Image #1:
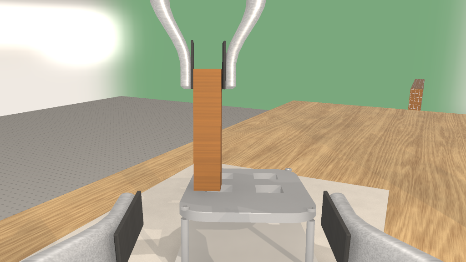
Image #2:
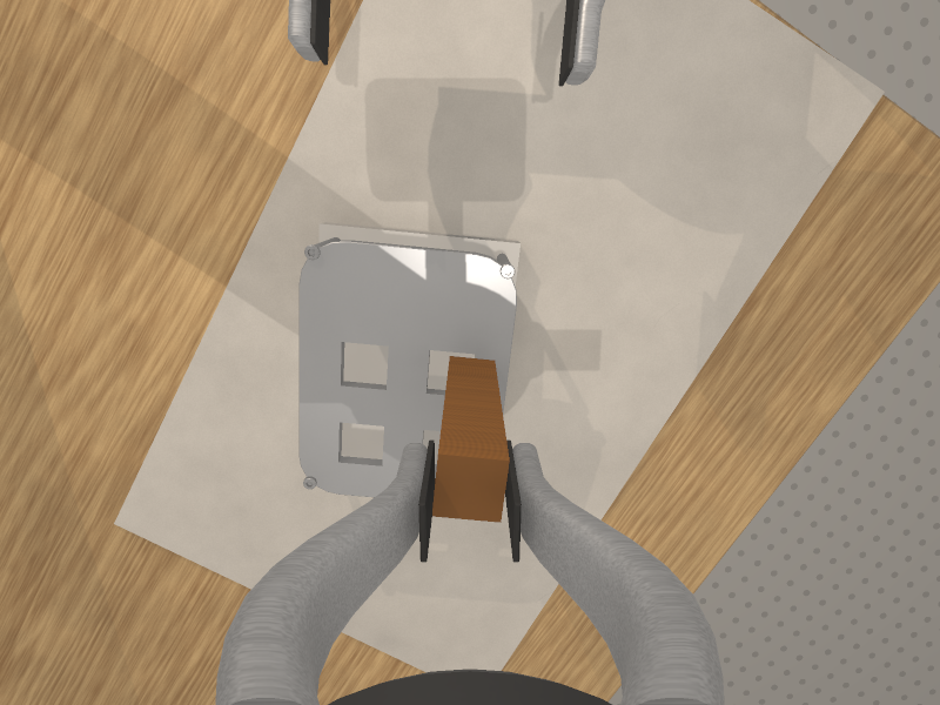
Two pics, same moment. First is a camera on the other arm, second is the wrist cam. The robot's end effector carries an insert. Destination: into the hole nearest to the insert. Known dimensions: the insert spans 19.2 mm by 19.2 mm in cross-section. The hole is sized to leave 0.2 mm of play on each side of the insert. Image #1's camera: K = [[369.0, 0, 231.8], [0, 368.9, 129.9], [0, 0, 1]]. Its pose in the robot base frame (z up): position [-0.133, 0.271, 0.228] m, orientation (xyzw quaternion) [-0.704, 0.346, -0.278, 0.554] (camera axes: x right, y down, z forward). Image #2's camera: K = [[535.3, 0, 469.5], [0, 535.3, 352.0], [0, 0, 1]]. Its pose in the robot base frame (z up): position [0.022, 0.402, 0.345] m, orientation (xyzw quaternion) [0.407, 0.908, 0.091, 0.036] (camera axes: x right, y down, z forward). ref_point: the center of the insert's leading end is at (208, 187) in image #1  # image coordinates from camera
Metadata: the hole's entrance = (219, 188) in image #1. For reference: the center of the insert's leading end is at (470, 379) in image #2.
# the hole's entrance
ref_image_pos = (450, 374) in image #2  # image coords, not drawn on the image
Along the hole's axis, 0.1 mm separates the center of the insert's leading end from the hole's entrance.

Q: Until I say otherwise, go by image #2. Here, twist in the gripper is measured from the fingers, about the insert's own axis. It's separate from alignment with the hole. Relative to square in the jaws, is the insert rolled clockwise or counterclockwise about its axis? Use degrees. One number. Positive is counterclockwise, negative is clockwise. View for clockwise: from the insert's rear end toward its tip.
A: -6.0

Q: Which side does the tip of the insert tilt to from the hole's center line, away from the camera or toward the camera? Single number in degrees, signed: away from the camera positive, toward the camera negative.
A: 0.0

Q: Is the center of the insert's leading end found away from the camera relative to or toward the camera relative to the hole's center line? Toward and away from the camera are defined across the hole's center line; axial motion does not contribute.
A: Away
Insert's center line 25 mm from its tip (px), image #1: (208, 154)
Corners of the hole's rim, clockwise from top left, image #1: (207, 184), (232, 184), (232, 192), (204, 191)
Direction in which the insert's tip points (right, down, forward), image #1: [-0.01, 0.99, 0.13]
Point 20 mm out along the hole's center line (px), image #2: (449, 391)
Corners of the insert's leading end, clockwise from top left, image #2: (449, 355), (495, 360), (489, 402), (445, 398)
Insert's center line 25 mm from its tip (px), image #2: (470, 401)
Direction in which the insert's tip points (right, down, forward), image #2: [0.00, -0.29, 0.96]
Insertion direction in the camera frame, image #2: [0.00, -0.29, 0.96]
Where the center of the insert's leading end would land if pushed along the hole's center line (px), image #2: (470, 379)
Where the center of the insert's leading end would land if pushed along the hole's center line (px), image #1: (208, 187)
